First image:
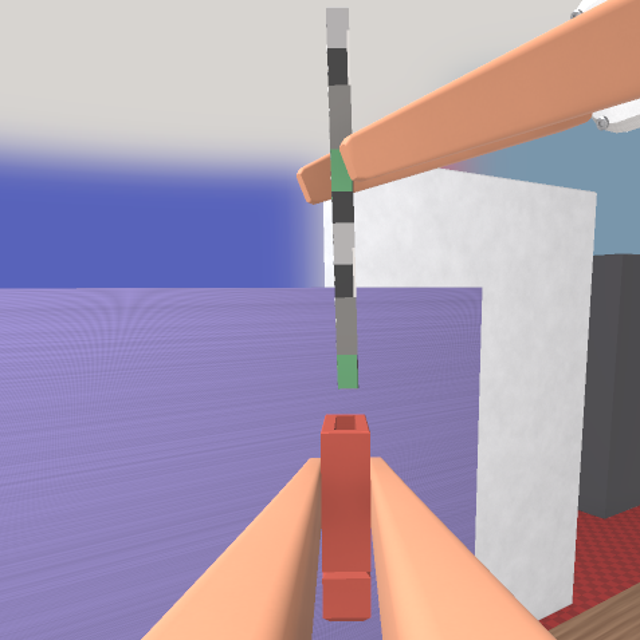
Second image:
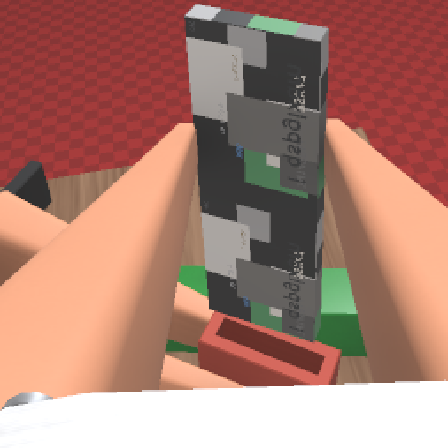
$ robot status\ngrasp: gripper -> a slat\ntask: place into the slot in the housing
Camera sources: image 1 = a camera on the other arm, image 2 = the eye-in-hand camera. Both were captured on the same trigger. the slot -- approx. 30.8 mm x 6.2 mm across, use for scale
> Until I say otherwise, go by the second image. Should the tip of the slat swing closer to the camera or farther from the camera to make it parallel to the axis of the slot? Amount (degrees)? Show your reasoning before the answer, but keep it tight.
Tip at (264, 317)
50 mm back along its center line: (260, 181)
If it were straight, that would be at (270, 188)
The difference has a component of 6.3 px farther from the camera
At about 3.09 px/mm, that's 6.3 / 3.09 = 2.0 mm
Its back end leans asin(2.0 / 50) = 2° that way, so its tip points closer to the camera
Answer: Farther, 2 degrees
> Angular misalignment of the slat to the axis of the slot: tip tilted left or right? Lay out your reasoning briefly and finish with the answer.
Tip at (264, 317)
50 mm back along its center line: (260, 181)
If it were straight, that would be at (270, 188)
The difference has a component of 10.7 px left
At about 4.21 px/mm, that's 10.7 / 4.21 = 2.5 mm
Its back end leans asin(2.5 / 50) = 3° that way, so its tip points right
Answer: Right
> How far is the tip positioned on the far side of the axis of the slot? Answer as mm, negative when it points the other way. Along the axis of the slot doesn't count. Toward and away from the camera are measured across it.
0.1
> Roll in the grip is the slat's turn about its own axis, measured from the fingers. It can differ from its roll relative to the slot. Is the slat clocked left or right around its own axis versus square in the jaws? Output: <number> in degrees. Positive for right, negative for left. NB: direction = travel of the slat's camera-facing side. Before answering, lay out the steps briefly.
Across its tip, its midline runs from (213, 301) to (317, 334)
Square in the fingers, that would run from (208, 319) to (319, 316)
So it's rolled about 23° left
Answer: -23
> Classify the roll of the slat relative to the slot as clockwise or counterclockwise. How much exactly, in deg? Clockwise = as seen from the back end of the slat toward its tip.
Counterclockwise, 1 degree
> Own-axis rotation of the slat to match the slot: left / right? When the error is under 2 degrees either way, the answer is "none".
none
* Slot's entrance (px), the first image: (345, 421)
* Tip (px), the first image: (347, 381)
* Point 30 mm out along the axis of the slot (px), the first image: (344, 321)
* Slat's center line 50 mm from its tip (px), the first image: (341, 207)
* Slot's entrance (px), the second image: (269, 345)
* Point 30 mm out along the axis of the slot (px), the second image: (273, 276)
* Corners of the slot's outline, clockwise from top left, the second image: (224, 317), (325, 356), (318, 375), (215, 334)
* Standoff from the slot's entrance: 12.3 mm
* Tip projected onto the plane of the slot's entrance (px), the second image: (262, 344)
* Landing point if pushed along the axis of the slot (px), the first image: (347, 422)
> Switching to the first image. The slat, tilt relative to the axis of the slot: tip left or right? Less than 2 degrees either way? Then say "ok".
ok
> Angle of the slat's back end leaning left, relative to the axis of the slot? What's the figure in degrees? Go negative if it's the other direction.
1
